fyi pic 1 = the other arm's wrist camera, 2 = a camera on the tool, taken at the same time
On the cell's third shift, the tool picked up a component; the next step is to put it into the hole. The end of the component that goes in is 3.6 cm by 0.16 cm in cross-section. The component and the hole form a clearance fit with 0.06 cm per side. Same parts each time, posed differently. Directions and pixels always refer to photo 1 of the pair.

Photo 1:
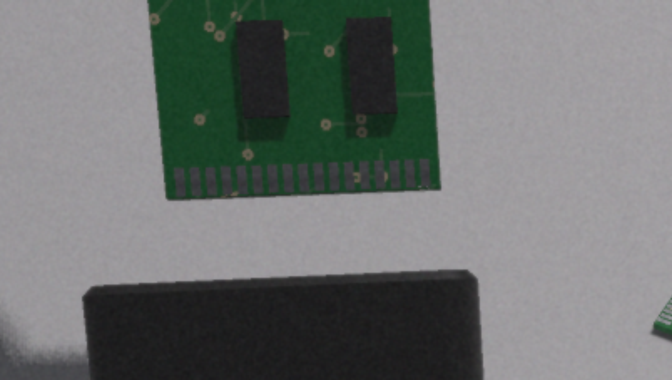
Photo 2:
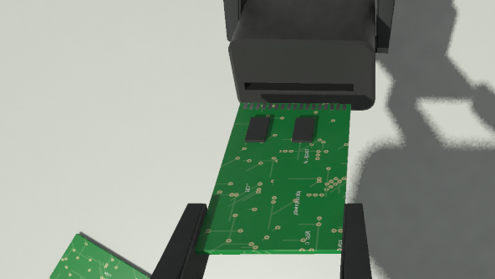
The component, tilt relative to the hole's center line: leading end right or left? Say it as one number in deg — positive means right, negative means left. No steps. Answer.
0
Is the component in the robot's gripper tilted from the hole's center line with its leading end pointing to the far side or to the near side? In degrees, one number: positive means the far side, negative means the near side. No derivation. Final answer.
0
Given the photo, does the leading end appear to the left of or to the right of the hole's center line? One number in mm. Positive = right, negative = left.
0.0

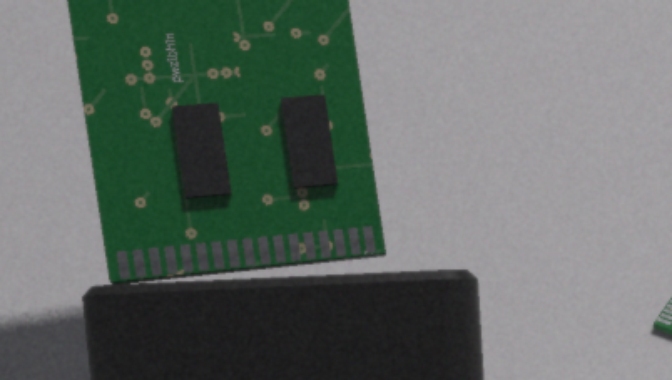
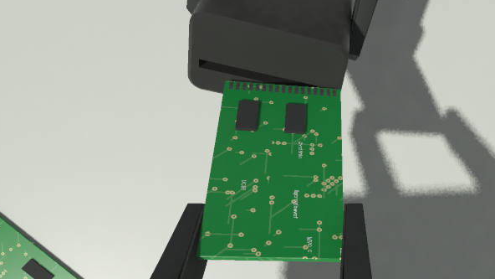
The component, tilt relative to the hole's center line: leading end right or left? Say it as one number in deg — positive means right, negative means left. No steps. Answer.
4
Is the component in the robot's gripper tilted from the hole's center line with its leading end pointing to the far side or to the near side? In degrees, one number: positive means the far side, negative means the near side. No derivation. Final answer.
-8
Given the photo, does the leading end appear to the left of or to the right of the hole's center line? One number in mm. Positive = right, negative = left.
-7.8

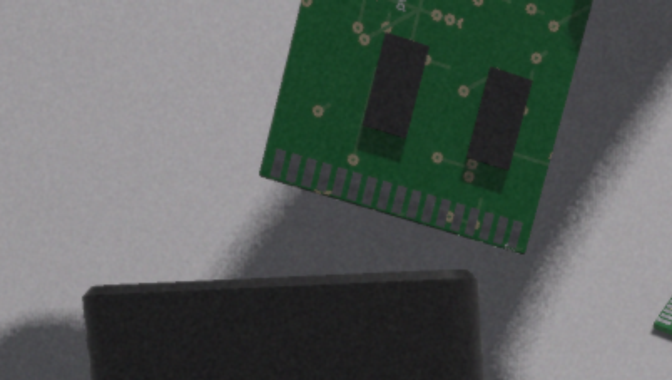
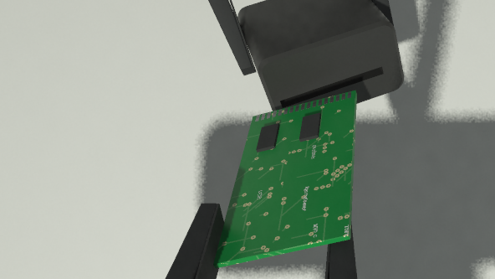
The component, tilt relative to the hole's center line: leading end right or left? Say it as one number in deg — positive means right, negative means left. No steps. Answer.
-18
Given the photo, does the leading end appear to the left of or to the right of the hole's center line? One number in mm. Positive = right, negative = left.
11.5
